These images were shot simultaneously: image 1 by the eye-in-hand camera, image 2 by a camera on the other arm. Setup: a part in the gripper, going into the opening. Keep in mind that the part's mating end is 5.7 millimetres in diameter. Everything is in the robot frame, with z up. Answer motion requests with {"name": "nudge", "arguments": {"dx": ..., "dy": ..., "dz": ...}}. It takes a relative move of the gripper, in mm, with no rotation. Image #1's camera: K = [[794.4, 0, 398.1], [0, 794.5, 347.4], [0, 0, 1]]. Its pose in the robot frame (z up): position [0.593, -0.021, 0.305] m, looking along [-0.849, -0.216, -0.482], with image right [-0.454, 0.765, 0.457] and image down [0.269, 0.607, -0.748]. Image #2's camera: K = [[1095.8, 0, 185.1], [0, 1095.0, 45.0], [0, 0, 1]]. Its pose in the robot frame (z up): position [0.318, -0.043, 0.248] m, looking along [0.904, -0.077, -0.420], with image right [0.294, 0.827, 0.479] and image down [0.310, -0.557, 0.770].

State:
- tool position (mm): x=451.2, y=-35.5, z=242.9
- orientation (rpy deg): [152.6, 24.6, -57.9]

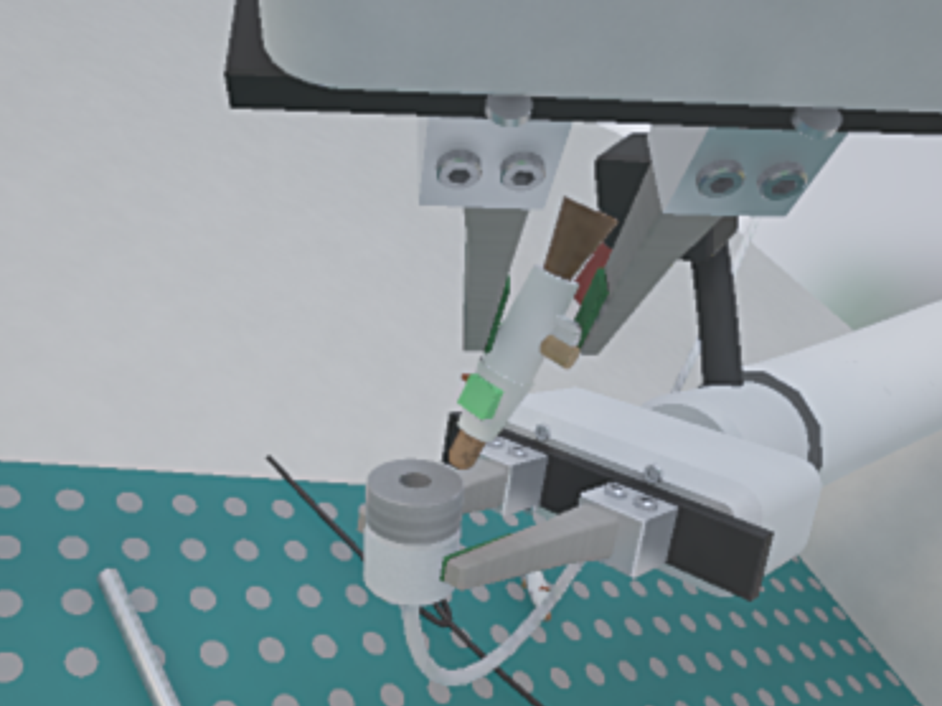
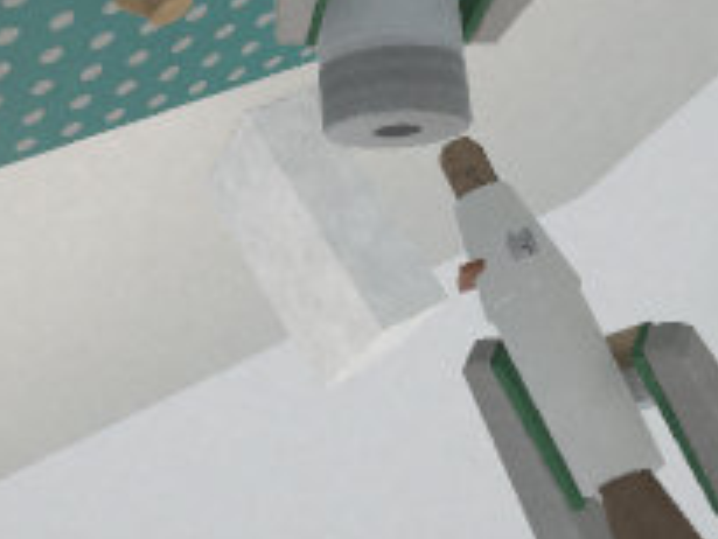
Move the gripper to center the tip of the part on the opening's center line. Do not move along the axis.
{"name": "nudge", "arguments": {"dx": 4.1, "dy": -6.7, "dz": -3.6}}

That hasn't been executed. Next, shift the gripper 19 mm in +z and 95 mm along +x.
{"name": "nudge", "arguments": {"dx": 95.0, "dy": 0.0, "dz": 19.0}}

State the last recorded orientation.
[152.6, 24.6, -57.9]
